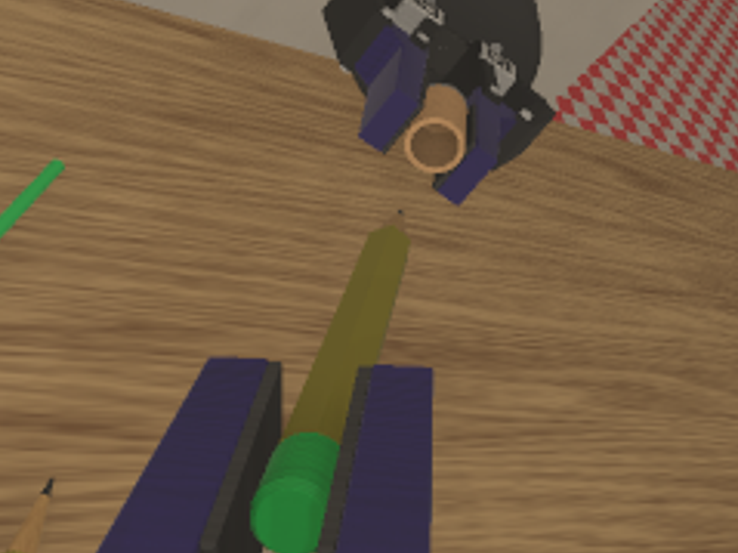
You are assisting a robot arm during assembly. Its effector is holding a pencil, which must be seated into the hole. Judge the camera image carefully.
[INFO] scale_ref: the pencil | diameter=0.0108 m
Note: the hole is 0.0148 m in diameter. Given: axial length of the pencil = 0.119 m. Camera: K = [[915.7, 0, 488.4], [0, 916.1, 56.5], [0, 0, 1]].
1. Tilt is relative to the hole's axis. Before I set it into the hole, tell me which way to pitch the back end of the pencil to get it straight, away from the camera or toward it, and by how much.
Away from the camera by 10.1°
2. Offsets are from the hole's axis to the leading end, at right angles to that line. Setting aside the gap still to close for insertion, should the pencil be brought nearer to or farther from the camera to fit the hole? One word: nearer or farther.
farther
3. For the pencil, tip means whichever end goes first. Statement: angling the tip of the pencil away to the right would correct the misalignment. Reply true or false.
false
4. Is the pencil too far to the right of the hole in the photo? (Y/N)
N
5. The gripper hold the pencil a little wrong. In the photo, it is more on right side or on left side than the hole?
Left side
